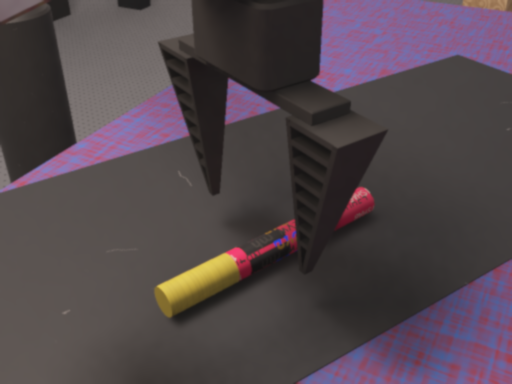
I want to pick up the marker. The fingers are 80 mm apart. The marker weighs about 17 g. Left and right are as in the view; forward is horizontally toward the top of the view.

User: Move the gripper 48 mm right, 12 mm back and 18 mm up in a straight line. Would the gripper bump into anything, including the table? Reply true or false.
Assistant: false
